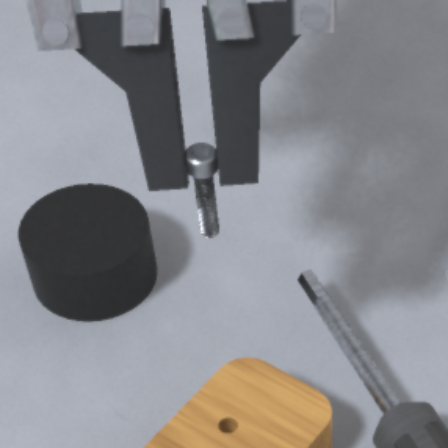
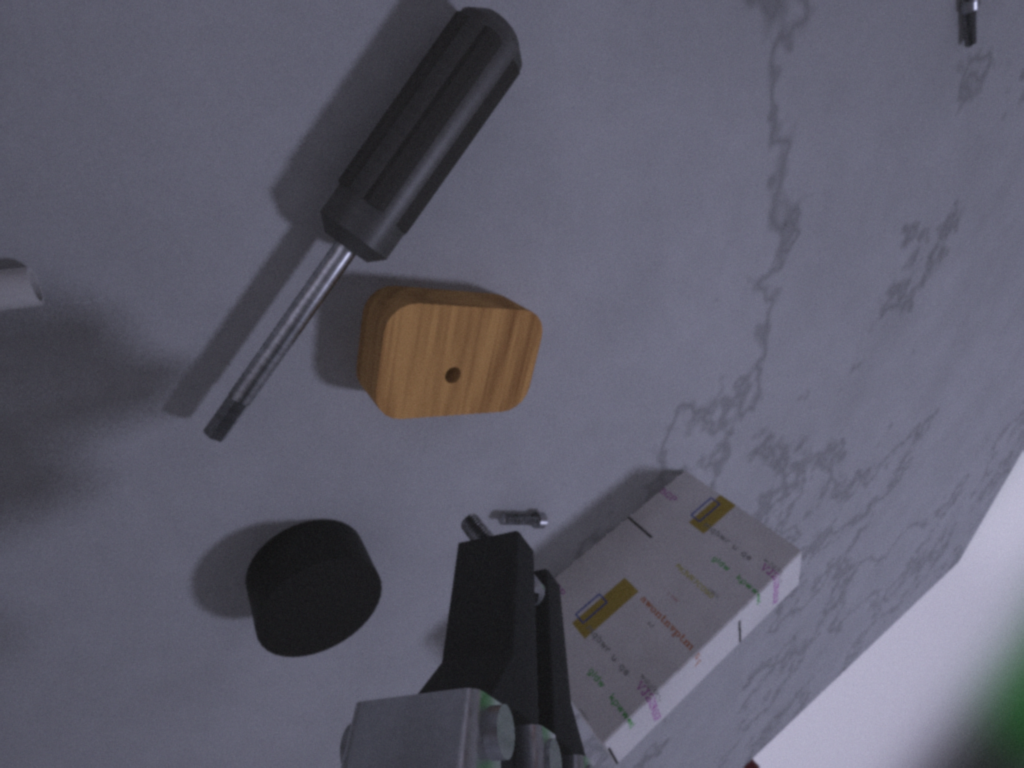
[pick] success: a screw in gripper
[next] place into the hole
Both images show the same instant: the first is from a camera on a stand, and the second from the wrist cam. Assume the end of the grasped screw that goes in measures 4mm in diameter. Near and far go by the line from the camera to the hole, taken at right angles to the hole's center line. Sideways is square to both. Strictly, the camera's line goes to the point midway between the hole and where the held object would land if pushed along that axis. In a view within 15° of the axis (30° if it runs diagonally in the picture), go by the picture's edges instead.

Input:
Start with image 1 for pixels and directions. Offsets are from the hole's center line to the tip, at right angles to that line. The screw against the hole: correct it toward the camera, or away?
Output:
toward the camera

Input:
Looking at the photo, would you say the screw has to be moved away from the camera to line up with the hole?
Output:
No
